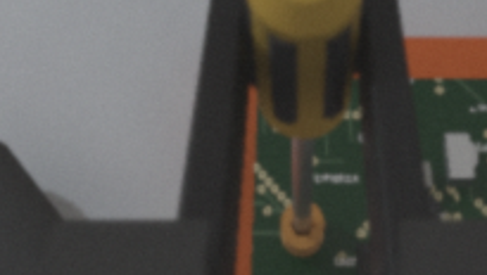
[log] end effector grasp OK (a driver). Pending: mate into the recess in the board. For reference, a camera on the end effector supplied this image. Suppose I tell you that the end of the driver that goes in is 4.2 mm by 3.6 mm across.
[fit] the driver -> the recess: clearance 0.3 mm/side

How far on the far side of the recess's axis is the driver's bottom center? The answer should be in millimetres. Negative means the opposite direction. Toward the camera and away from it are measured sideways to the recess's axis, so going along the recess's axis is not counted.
0.0
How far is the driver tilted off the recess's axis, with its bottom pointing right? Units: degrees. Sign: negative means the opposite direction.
0
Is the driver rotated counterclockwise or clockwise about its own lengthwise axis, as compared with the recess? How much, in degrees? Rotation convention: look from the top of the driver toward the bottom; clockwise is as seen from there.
Can't tell exactly from this view: somewhere between 7° clockwise and 23° counterclockwise. I'd look again from closer, or from another side.
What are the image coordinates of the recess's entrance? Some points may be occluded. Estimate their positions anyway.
(302, 224)
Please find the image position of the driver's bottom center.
(302, 222)
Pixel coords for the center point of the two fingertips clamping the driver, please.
(304, 23)
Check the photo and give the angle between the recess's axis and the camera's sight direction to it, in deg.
15
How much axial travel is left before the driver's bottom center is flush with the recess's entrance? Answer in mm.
1.3 mm
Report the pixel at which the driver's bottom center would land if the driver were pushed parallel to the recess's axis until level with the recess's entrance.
(302, 224)
